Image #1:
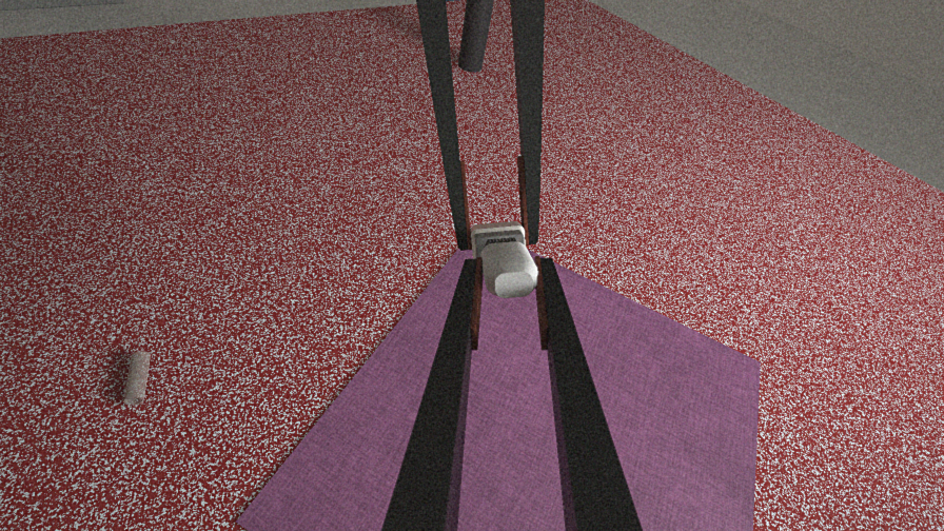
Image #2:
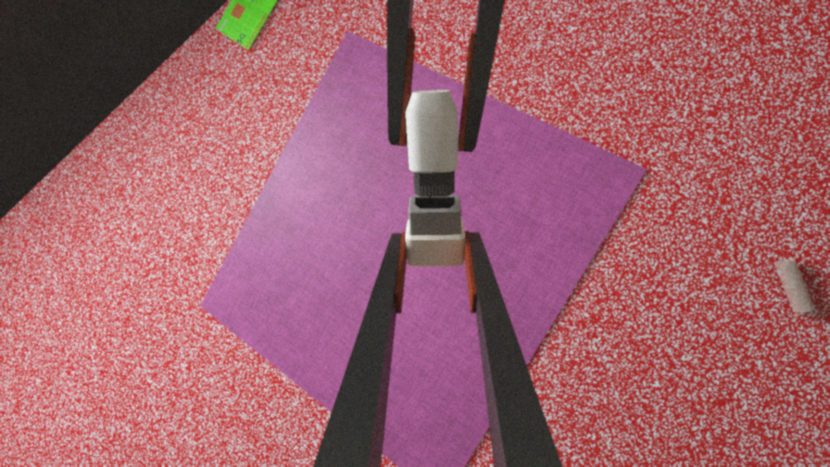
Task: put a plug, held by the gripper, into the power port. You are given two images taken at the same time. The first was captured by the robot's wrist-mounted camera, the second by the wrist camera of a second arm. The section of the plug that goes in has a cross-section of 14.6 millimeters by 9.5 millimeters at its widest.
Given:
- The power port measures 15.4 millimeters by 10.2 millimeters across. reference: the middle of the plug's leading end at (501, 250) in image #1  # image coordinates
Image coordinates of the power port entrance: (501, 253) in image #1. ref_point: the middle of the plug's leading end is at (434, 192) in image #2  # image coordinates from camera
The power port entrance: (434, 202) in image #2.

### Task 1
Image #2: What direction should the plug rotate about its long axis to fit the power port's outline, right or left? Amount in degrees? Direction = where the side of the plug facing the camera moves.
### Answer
1° right
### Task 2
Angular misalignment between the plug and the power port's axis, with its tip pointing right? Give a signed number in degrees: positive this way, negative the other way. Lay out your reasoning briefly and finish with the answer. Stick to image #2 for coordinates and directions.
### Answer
Tip at (434, 192)
30 mm back along its center line: (431, 106)
If it were straight, that would be at (433, 107)
The difference has a component of 1.7 px left
At about 3.05 px/mm, that's 1.7 / 3.05 = 0.6 mm
Its rear end leans asin(0.6 / 30) = 1° that way, so its tip points right
So: 1
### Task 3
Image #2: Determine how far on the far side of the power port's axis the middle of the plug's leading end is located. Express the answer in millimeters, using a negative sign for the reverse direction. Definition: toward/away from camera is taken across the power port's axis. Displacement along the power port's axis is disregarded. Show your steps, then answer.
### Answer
Image #2: tip at (434, 192), power port at (434, 202)
Image #1: tip at (501, 250), power port at (501, 253)
Let g be the gap along the axis, d the offset away from image #2's camera, and s the offset to the right in image #2
s ≈ 0.0 mm
In image #2 it looks 3.7 mm out along the axis: 0.9 g + 0.43 d = 3.7
In image #1 it looks -1.3 mm out along the axis: 0.25 g + 0.94 d - 0.25 s = -1.3
Solving: g = 5.5 mm, d = -2.8 mm
So: -2.8
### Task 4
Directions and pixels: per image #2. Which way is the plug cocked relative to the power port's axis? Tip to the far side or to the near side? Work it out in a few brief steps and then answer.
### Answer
Tip at (434, 192)
30 mm back along its center line: (431, 106)
If it were straight, that would be at (433, 107)
The difference has a component of 1.9 px to the far side
At about 0.67 px/mm, that's 1.9 / 0.67 = 2.8 mm
Its rear end leans asin(2.8 / 30) = 5° that way, so its tip points to the near side
So: near side
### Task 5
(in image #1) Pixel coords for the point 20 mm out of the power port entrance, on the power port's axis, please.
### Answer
(505, 267)
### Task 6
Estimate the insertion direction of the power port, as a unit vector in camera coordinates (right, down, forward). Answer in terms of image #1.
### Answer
[-0.03, -0.25, 0.97]
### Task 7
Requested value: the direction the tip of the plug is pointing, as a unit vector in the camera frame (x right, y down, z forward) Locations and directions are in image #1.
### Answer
[-0.06, -0.34, 0.94]
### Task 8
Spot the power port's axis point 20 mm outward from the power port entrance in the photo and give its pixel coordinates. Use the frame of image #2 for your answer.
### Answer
(434, 151)
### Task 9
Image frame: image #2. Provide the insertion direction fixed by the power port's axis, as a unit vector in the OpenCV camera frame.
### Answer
[0.03, 0.87, 0.49]
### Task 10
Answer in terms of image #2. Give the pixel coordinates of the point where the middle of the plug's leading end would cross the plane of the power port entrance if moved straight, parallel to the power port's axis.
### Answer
(434, 206)
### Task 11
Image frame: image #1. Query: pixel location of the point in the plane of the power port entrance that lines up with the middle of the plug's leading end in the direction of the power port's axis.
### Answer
(500, 246)
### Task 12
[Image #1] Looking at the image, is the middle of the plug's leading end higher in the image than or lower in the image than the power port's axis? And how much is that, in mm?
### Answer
2.8 mm higher
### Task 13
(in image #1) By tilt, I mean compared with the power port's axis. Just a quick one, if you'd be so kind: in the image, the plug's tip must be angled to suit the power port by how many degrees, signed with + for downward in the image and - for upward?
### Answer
+5°
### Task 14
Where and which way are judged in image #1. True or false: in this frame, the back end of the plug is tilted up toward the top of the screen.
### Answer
False
